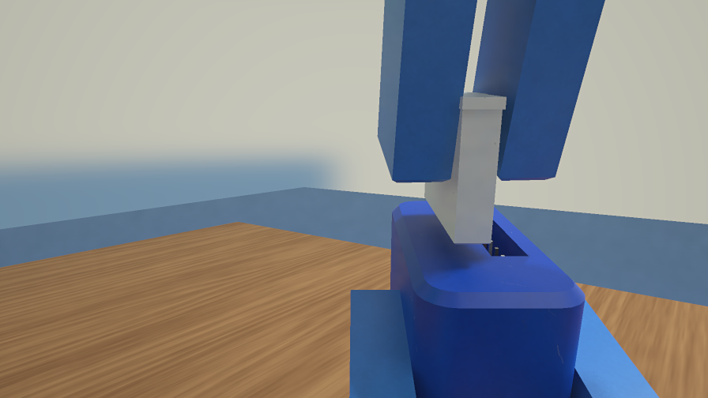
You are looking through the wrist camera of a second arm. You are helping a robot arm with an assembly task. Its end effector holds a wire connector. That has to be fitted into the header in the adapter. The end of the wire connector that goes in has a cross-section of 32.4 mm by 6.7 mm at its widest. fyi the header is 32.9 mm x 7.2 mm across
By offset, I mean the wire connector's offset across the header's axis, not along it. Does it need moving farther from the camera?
Yes.

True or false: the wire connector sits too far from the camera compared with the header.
False

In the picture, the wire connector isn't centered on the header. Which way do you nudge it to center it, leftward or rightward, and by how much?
Rightward, 7.4 mm

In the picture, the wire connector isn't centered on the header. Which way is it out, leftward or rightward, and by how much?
Leftward, 7.4 mm

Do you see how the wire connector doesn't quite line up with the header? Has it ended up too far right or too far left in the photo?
It's ended up too far left.
